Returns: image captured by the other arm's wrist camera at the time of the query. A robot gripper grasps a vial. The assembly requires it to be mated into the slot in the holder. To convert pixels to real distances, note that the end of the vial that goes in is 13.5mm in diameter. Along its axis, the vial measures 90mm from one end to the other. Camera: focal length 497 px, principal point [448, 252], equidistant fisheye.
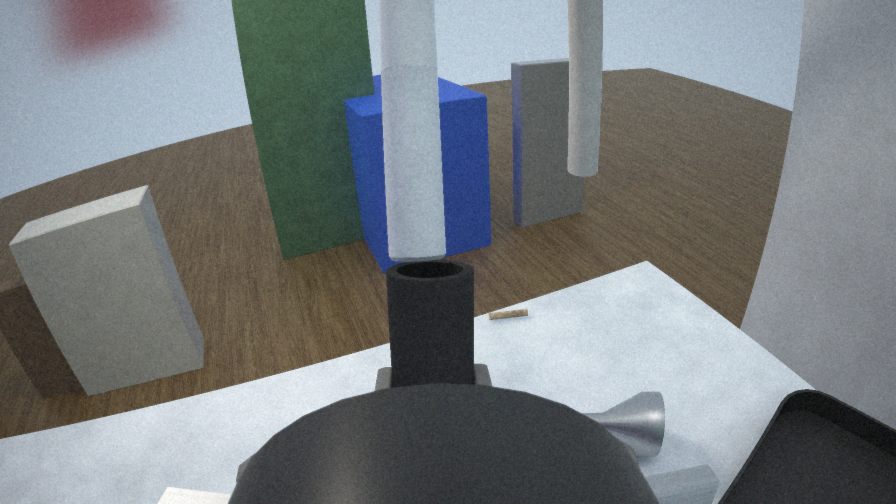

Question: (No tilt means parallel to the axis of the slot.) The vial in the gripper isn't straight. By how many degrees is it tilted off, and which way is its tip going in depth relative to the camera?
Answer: 6°, tip toward the camera
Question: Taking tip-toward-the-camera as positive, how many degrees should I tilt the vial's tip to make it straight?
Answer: -6 degrees
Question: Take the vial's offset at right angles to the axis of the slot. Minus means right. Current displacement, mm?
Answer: 2.8 mm
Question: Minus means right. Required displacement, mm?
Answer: -2.8 mm
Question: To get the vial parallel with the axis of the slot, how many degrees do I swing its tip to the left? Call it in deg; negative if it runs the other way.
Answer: 1
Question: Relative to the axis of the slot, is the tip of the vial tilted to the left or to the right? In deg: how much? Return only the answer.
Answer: Right, 1°
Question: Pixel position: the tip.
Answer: [417, 258]
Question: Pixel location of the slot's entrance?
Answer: [429, 269]
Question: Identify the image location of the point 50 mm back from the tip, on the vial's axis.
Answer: [408, 51]
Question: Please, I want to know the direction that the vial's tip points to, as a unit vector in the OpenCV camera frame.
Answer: [0.05, 0.99, 0.09]
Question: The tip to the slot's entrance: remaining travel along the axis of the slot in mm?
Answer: 2.5 mm
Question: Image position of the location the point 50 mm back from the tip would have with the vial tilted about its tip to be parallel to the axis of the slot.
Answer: [412, 45]
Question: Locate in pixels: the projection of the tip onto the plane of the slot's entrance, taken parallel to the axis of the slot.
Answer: [418, 268]
